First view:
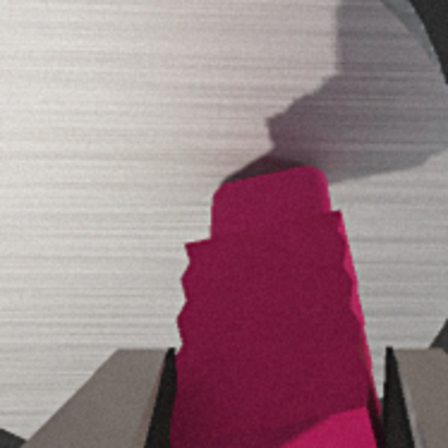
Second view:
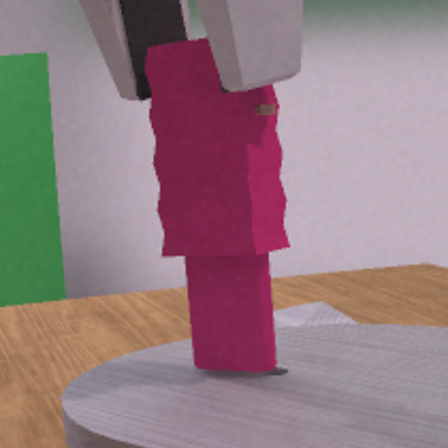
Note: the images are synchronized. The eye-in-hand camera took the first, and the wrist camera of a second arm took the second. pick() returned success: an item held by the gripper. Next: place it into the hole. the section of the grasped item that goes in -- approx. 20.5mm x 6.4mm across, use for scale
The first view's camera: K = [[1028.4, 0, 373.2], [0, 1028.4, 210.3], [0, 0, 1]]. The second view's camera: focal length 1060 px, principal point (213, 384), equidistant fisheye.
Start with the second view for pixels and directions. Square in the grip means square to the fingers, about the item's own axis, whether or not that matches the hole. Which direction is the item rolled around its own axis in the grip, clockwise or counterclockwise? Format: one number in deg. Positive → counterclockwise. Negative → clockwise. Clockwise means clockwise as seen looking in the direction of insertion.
+13

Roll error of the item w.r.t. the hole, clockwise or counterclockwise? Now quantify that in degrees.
Counterclockwise, 13°

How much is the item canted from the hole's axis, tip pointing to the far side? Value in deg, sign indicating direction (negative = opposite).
-2

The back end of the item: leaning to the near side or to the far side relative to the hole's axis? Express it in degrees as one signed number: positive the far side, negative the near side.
+2

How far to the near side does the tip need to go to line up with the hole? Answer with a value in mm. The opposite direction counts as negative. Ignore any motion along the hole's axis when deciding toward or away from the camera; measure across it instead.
-3.6

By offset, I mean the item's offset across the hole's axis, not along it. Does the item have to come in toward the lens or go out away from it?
out

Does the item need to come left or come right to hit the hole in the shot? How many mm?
Right, 3.5 mm

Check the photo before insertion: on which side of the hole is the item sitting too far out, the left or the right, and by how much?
The left, 3.5 mm

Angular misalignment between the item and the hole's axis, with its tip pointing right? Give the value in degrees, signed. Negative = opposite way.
+1
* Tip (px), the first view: (269, 189)
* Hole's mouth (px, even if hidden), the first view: (270, 212)
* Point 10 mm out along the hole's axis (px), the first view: (269, 239)
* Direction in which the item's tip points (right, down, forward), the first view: [-0.11, -0.47, 0.88]
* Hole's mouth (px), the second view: (251, 367)
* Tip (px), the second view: (235, 367)
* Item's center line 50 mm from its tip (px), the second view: (216, 139)
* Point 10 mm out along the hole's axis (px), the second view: (248, 323)
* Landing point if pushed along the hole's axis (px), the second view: (235, 372)
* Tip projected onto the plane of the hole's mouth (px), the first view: (269, 186)
